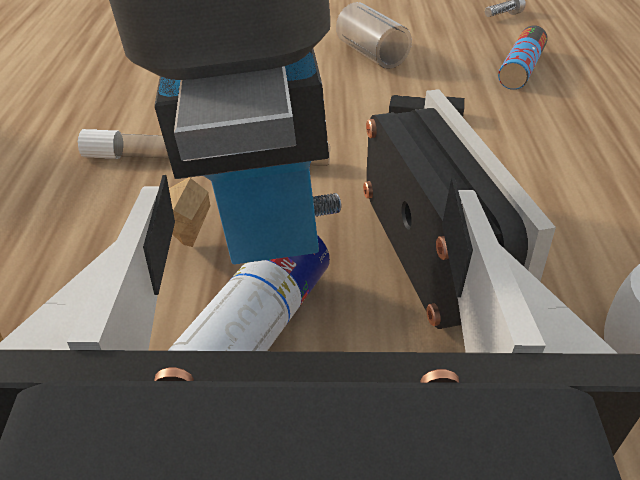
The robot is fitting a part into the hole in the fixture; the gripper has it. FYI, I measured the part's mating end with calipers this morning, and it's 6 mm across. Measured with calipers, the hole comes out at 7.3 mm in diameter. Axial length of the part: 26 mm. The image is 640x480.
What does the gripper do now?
Tilt the part's back end 11° to the far side, pivoting on its leading end. Shift the part 6.7 mm toward the bottom of the picture and 12.3 mm to the far side. Then guide it straight in.
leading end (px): (337, 202)
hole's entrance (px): (406, 215)
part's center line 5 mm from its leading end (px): (321, 205)
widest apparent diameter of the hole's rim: 23 px
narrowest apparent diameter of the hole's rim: 7 px
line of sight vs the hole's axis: 72°
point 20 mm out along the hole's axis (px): (344, 224)
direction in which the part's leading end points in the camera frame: [0.92, -0.17, 0.36]
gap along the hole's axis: 23.9 mm
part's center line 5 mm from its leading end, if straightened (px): (320, 205)
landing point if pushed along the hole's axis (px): (416, 191)
